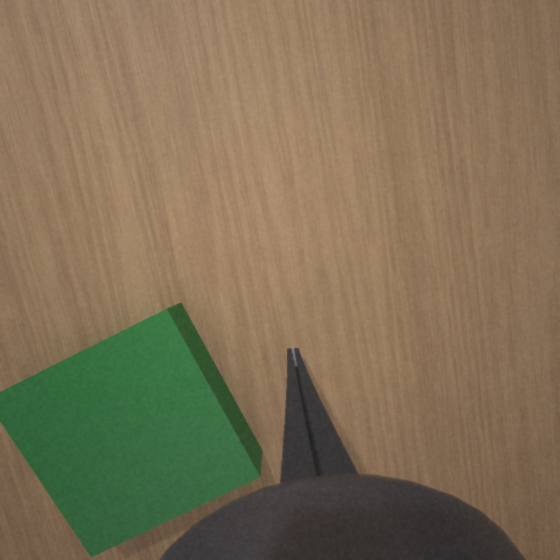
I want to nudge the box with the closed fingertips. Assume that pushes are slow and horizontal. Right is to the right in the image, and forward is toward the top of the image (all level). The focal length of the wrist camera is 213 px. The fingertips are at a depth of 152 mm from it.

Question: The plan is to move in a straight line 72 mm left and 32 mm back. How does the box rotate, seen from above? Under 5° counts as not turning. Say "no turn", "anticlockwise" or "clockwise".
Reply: no turn

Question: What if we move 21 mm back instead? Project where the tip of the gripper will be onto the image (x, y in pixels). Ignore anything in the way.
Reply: (292, 380)

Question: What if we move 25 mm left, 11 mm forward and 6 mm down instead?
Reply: (258, 334)
